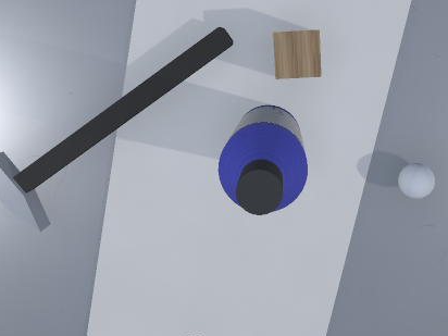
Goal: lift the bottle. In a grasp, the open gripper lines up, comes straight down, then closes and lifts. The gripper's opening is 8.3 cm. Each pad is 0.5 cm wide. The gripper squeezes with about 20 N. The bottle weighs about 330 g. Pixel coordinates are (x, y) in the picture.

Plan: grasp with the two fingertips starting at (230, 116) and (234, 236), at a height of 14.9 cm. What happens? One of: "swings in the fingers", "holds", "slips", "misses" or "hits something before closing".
slips
